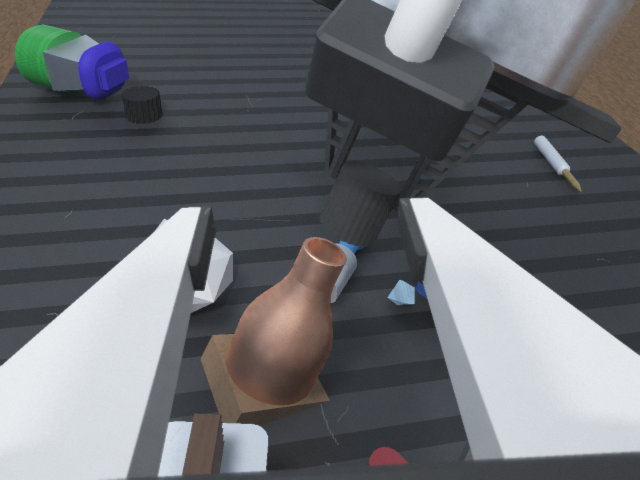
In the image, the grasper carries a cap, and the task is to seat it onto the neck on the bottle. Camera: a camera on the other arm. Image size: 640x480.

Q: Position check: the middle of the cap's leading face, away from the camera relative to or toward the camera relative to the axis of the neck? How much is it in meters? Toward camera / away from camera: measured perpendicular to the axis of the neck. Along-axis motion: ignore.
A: 0.000 m

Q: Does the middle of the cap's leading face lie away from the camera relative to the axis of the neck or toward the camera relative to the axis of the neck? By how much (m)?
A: 0.000 m

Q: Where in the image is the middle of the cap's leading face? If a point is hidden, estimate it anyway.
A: (347, 228)

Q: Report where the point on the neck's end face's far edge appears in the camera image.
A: (330, 241)

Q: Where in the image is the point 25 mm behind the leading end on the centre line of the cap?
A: (371, 178)

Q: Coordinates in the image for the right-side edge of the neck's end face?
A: (345, 260)

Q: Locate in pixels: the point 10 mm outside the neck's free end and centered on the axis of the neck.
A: (334, 232)

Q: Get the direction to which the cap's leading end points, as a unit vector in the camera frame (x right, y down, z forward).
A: [-0.37, 0.80, 0.48]

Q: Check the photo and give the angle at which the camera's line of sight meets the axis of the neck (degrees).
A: 60 deg

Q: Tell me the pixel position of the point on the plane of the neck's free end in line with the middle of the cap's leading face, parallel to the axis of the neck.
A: (334, 255)
